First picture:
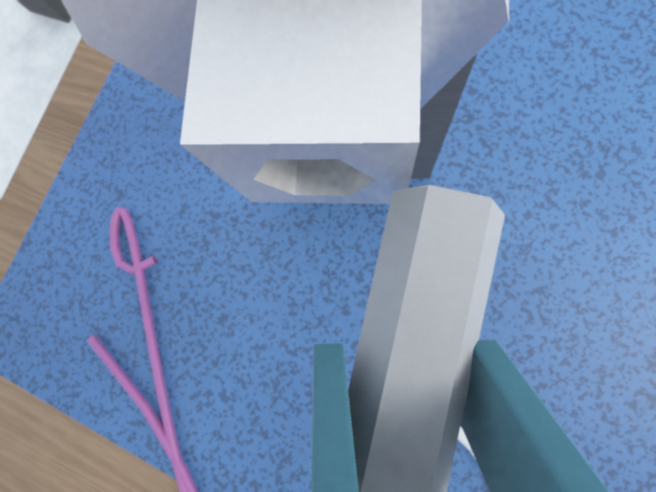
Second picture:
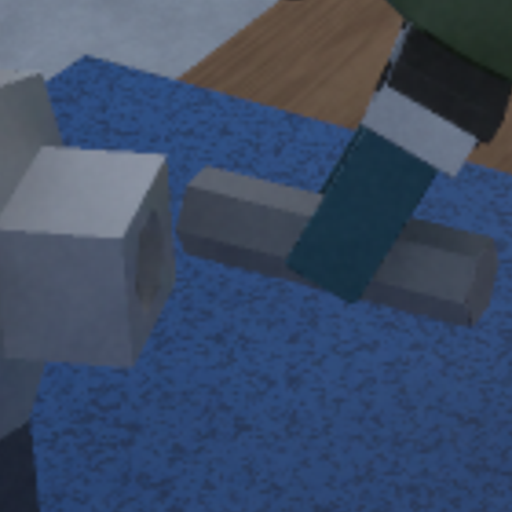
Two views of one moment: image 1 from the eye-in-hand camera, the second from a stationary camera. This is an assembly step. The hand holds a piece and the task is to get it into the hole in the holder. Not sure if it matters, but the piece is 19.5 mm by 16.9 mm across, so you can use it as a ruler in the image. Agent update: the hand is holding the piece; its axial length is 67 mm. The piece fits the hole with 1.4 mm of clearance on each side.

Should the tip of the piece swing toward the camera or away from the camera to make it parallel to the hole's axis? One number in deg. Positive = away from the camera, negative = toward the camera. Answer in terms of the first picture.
5
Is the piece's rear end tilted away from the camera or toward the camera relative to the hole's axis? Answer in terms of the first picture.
away
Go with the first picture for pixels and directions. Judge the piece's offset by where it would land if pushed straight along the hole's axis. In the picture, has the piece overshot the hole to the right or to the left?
It has overshot to the right.
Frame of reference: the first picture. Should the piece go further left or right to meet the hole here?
left
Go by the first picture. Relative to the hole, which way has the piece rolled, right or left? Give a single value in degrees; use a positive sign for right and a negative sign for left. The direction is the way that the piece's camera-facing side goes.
3
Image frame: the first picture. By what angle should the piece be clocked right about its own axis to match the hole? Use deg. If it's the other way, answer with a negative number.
-3
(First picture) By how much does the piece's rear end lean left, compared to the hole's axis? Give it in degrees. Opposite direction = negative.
11
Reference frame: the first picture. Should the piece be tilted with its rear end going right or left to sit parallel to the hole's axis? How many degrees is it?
right, 11°
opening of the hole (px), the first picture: (313, 179)
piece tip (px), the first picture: (448, 201)
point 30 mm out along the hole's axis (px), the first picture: (303, 350)
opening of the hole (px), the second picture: (149, 260)
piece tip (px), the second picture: (194, 209)
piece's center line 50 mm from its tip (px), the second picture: (407, 264)
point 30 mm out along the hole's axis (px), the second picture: (288, 271)
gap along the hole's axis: 3.2 mm
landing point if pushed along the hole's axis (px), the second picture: (180, 208)
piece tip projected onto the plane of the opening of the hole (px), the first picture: (448, 183)
